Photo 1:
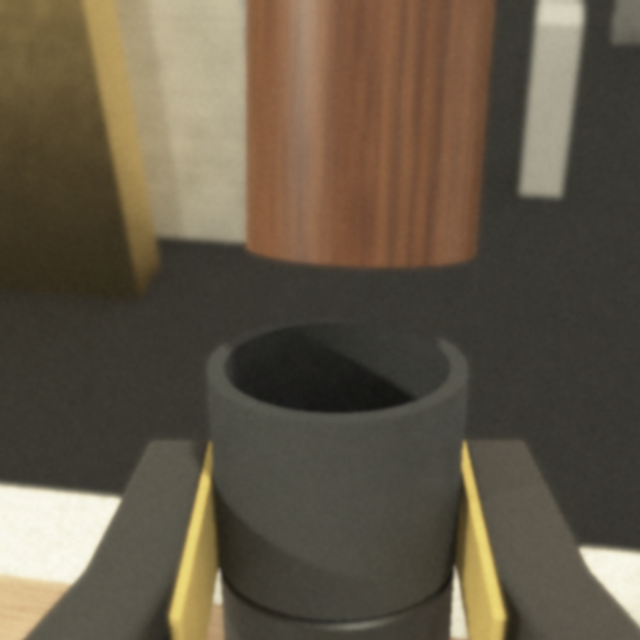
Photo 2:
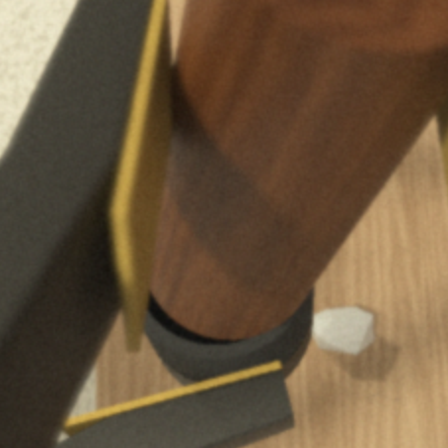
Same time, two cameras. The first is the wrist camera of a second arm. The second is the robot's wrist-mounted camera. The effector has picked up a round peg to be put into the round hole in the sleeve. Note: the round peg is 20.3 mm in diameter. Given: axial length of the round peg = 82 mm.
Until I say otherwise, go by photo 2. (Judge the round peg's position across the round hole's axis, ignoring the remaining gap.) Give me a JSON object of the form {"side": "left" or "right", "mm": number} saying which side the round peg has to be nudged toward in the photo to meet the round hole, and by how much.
{"side": "left", "mm": 2.1}

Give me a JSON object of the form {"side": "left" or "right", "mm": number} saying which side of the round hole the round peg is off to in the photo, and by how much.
{"side": "right", "mm": 2.1}

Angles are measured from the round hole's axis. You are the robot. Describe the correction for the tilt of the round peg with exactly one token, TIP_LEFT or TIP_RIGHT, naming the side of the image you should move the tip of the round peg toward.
TIP_RIGHT

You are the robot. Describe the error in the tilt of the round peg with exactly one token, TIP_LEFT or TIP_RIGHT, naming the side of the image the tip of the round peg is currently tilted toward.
TIP_LEFT

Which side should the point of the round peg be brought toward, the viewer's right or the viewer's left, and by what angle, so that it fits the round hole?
The viewer's right, 9.3°

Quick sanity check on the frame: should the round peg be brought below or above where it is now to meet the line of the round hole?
Above

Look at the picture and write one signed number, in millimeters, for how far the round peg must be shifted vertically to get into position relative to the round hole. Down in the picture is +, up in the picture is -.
-1.5 mm

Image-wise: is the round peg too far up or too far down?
Too far down
